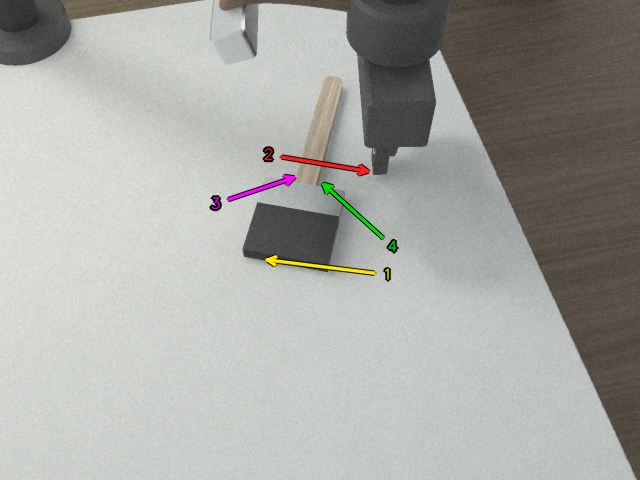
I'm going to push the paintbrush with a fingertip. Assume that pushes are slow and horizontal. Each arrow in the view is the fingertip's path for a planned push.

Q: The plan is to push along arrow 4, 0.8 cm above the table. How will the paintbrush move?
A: It slides, and turns counterclockwise by about 15° (seen from above).
